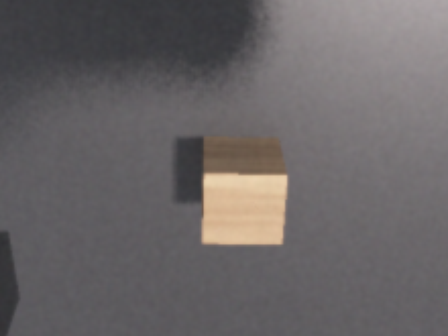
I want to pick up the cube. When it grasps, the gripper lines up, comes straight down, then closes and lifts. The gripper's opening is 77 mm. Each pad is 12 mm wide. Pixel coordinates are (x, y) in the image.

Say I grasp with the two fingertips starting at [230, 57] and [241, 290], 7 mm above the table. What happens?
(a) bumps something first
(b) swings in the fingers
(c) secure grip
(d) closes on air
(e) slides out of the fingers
c
